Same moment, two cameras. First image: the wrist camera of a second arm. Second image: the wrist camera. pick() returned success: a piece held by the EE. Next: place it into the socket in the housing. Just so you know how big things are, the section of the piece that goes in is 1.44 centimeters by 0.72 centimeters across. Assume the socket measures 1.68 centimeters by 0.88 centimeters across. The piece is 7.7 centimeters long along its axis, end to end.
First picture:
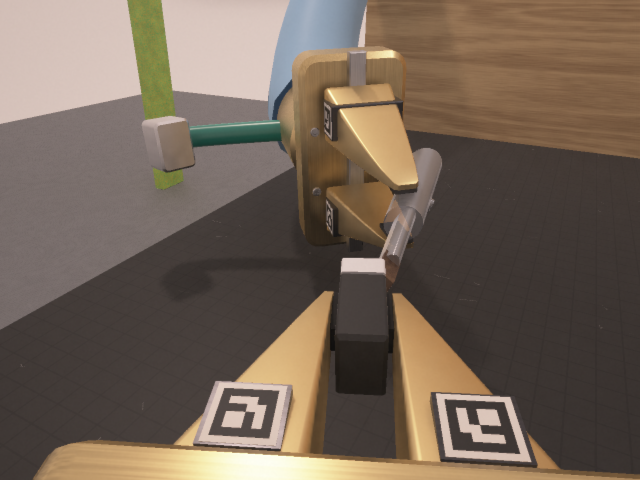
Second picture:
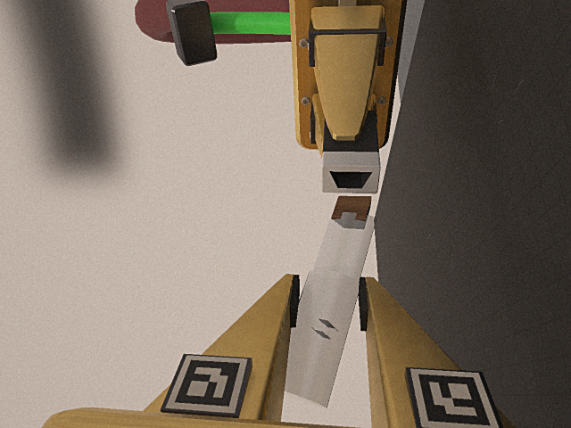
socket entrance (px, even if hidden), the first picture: (362, 285)
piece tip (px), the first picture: (380, 285)
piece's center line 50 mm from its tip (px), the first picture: (411, 201)
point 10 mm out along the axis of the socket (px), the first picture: (363, 269)
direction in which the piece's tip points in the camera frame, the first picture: [-0.35, 0.67, -0.66]
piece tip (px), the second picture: (357, 200)
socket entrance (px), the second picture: (350, 180)
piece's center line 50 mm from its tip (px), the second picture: (321, 318)
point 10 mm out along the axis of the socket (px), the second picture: (350, 197)
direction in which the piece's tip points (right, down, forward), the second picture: [0.33, -0.84, 0.43]
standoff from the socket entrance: 5.0 mm
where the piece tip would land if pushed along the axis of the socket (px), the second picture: (357, 192)
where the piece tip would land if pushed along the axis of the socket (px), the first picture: (380, 293)
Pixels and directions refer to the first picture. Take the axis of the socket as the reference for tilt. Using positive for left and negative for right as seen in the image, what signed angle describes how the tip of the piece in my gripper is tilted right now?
16°
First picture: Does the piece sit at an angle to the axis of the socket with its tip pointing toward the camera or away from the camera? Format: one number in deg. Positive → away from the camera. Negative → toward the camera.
15
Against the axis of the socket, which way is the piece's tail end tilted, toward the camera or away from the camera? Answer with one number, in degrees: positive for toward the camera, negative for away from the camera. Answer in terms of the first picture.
15
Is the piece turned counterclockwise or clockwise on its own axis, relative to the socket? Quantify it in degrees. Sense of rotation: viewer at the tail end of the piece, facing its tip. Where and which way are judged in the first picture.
counterclockwise, 21°
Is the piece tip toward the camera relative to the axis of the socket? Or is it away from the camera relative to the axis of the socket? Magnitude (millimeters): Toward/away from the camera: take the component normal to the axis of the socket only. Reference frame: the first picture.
away, 3.5 mm
